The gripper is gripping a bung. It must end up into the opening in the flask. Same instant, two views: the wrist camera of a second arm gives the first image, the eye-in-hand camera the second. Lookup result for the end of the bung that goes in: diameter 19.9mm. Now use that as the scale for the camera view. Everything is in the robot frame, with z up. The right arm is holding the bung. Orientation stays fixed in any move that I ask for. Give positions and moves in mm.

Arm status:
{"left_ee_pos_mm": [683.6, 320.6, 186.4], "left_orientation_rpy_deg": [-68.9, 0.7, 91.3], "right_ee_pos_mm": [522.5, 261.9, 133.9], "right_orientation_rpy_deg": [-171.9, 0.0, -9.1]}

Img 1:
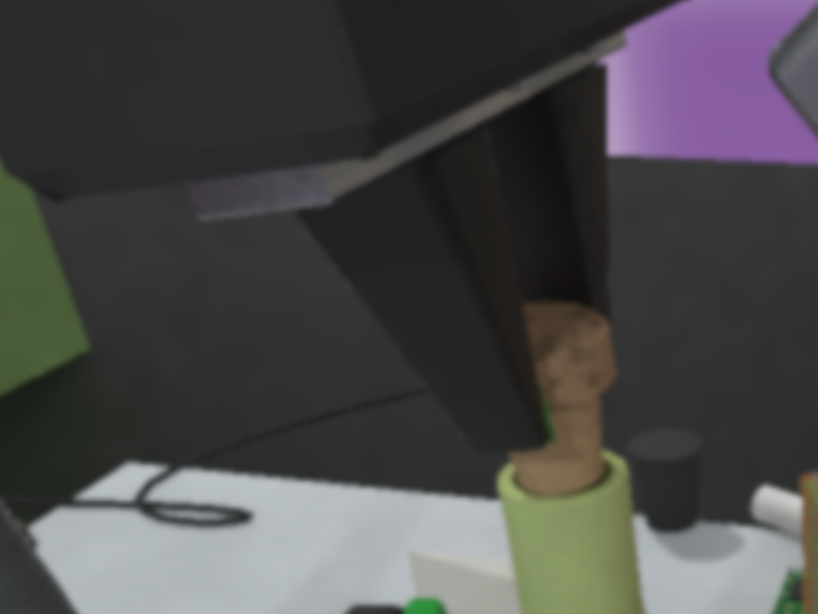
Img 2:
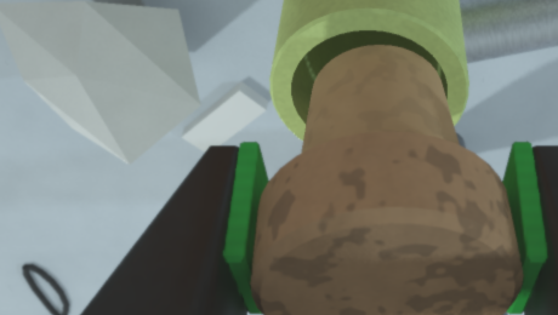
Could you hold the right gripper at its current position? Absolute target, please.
[522.5, 261.9, 133.9]
